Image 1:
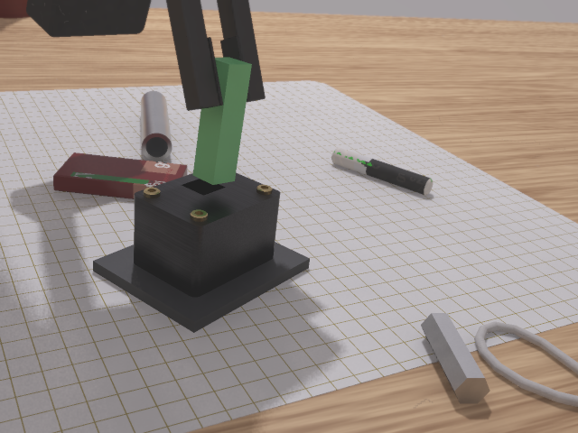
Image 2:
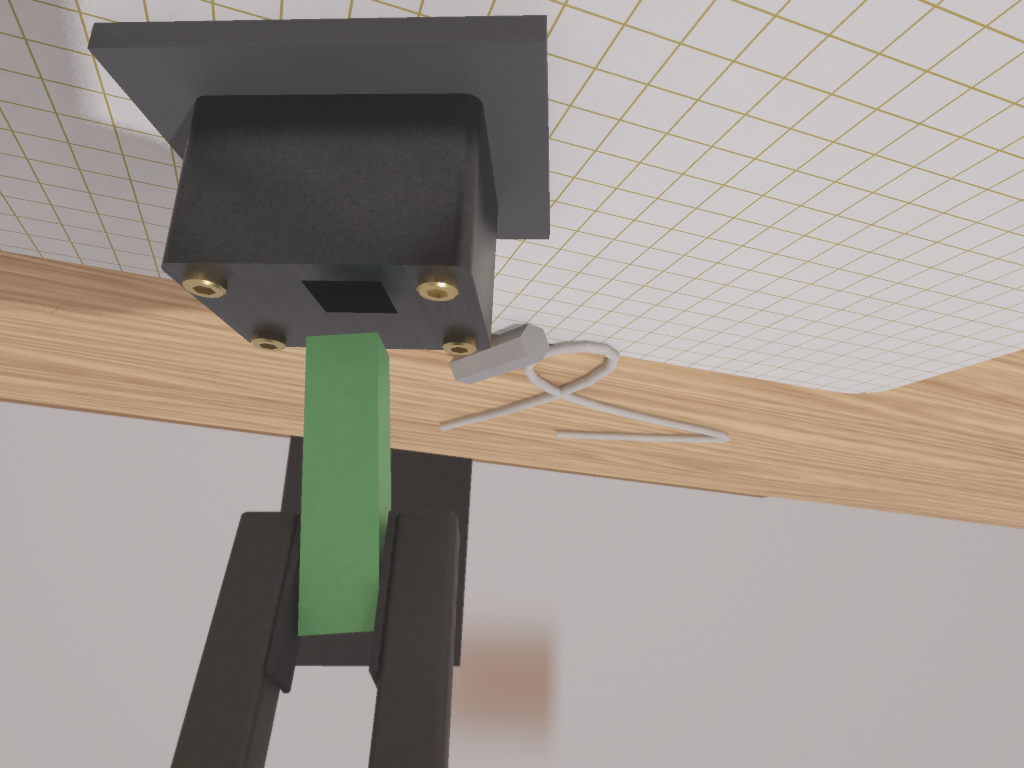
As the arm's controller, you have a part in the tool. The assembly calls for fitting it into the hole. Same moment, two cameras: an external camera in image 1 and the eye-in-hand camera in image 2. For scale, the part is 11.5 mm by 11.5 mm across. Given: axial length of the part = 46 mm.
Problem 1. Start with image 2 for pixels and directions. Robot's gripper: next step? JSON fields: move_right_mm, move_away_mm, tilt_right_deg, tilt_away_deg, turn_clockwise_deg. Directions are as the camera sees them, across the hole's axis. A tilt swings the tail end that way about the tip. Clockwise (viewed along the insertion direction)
{"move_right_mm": -0.6, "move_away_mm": -6.8, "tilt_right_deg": -6, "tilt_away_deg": 2, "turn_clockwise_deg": -4}
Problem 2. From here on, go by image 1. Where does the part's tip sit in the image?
(213, 178)
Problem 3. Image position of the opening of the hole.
(203, 186)
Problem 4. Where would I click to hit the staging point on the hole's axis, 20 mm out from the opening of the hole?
(206, 138)
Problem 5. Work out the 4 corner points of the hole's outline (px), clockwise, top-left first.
(180, 185), (203, 177), (225, 187), (203, 195)
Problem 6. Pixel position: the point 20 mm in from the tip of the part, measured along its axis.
(220, 128)
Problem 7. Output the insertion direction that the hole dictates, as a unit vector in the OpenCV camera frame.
[-0.11, 0.89, 0.43]
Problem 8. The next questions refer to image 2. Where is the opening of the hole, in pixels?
(351, 297)
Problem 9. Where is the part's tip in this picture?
(349, 347)
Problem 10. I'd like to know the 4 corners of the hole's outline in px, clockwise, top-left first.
(300, 280), (380, 281), (398, 313), (326, 312)
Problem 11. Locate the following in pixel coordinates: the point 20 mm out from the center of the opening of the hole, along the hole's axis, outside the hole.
(337, 416)
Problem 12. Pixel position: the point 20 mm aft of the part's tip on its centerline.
(348, 463)
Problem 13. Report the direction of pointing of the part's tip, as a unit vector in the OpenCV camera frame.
[-0.06, -0.95, 0.30]
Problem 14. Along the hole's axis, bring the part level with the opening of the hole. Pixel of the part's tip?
(353, 313)
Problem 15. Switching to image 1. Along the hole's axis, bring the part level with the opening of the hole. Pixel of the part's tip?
(212, 192)
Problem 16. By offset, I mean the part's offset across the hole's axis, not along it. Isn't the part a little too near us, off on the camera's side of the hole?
Yes
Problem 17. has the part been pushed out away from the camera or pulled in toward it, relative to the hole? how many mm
pulled in toward the camera, 5.7 mm
